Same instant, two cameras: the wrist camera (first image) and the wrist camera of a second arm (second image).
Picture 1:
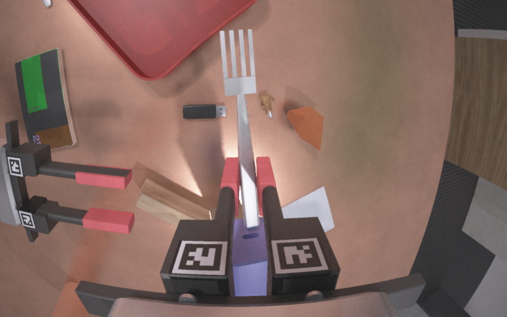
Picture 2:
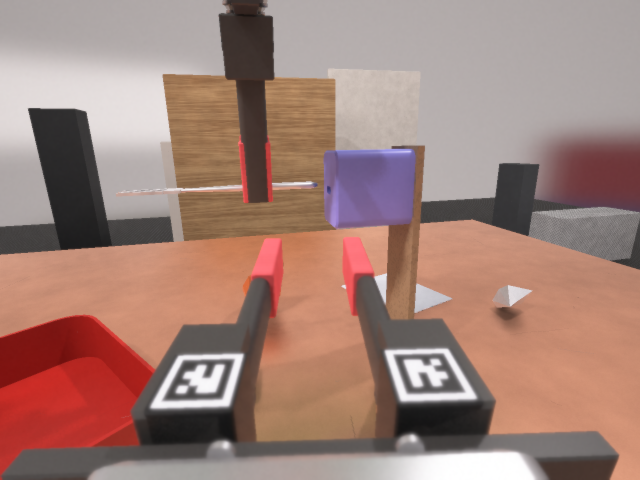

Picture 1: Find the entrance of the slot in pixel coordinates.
(250, 236)
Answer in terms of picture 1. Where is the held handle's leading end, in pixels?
(252, 229)
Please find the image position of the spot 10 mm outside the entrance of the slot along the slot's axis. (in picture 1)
(250, 225)
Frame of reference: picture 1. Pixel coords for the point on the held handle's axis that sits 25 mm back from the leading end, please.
(249, 199)
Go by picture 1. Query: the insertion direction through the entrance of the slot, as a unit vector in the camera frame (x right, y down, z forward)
[0.04, 0.94, 0.35]
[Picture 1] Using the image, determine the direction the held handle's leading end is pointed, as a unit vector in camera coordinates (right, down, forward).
[0.07, 0.93, 0.36]
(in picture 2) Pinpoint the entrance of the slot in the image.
(328, 189)
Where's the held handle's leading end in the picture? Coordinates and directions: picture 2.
(316, 184)
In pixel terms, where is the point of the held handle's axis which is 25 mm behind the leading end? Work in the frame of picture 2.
(283, 186)
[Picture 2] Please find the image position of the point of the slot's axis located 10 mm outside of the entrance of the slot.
(315, 190)
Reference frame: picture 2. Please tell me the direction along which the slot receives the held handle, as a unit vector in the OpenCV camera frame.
[0.98, -0.07, 0.20]
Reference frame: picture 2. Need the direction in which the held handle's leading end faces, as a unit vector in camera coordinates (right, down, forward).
[0.97, -0.08, 0.23]
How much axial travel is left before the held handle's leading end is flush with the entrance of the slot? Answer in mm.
9 mm
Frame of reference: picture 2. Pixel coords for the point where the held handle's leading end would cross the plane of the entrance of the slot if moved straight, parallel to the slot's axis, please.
(328, 184)
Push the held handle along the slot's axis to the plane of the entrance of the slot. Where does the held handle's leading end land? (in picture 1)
(252, 239)
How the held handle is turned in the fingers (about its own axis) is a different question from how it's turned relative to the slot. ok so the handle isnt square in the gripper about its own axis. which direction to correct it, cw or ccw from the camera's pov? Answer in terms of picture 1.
cw
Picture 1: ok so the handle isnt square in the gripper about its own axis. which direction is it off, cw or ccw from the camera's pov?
ccw
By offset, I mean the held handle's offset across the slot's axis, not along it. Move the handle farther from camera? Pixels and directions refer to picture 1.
Yes
